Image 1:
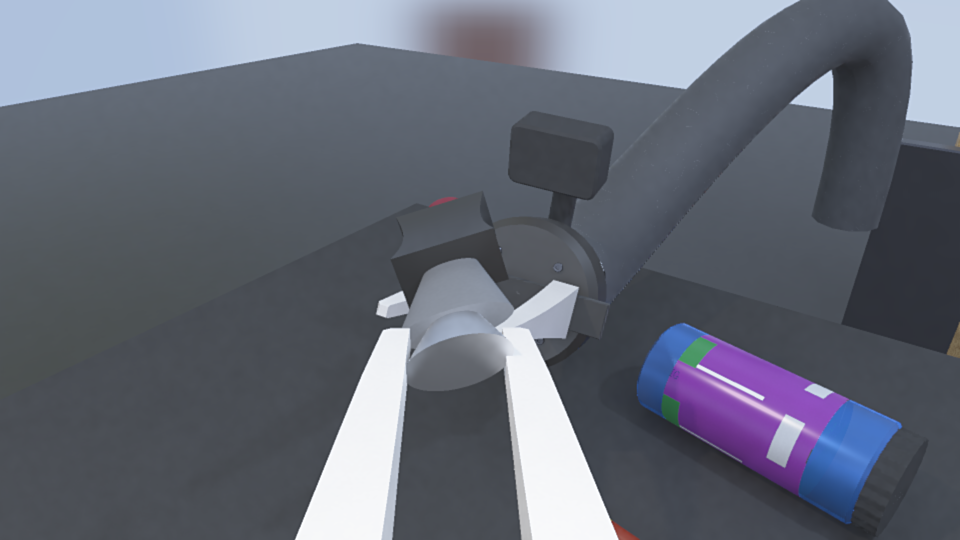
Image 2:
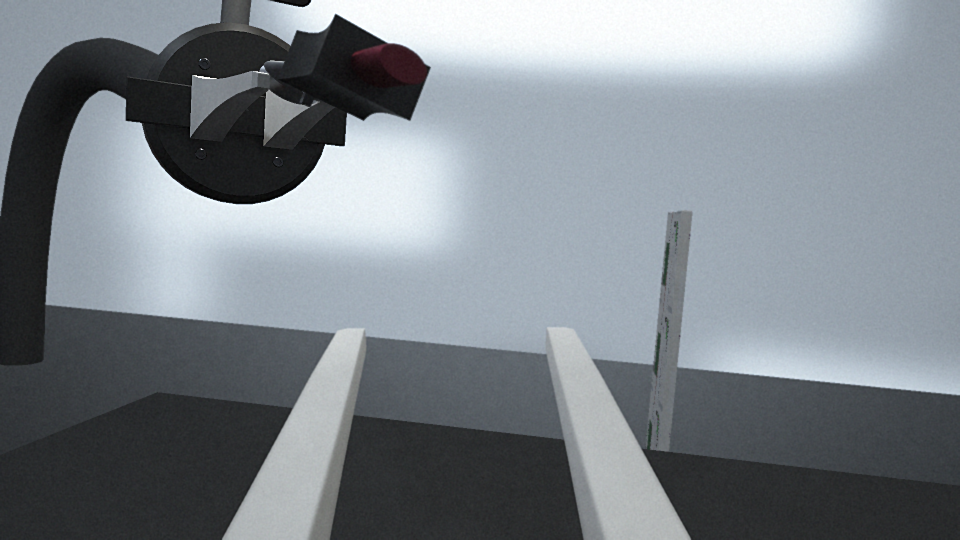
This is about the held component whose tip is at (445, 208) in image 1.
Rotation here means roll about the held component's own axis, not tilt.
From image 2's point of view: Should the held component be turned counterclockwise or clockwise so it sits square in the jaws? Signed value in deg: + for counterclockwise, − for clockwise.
17.1

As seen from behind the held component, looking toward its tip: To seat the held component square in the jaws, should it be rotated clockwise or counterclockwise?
Clockwise
